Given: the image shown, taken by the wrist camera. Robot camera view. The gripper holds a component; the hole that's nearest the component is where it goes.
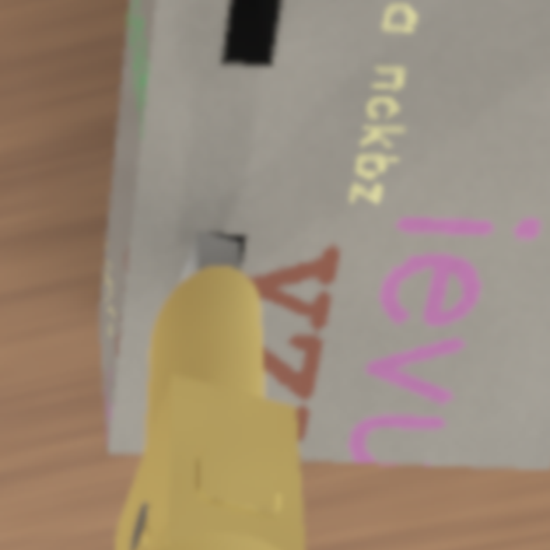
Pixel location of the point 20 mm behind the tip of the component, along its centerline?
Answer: [204, 399]

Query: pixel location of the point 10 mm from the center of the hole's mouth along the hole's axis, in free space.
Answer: [227, 339]

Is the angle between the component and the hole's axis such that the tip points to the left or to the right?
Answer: right

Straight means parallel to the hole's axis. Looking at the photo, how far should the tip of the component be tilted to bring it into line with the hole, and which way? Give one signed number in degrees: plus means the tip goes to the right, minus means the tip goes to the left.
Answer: -4°

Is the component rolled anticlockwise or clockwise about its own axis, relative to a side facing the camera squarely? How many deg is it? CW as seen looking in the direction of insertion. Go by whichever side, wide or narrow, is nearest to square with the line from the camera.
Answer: 17° clockwise

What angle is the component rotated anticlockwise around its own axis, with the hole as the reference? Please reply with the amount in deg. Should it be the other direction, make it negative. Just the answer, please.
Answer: -11

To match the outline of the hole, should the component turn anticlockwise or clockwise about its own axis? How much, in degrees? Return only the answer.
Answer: 11° anticlockwise

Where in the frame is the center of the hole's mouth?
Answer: [216, 273]

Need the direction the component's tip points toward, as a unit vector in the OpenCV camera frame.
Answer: [0.07, -0.56, 0.82]

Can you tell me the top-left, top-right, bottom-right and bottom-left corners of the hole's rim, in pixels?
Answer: [198, 232], [246, 234], [235, 313], [187, 311]

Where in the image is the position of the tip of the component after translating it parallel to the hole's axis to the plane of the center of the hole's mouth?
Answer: [202, 256]

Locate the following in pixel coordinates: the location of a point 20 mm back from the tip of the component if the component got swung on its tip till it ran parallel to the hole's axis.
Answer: [226, 414]

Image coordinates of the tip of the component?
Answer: [205, 272]

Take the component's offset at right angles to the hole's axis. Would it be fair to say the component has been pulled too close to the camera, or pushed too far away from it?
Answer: pulled

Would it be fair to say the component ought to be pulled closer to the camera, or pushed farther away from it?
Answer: pushed

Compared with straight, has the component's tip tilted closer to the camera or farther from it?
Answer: Farther from the camera.
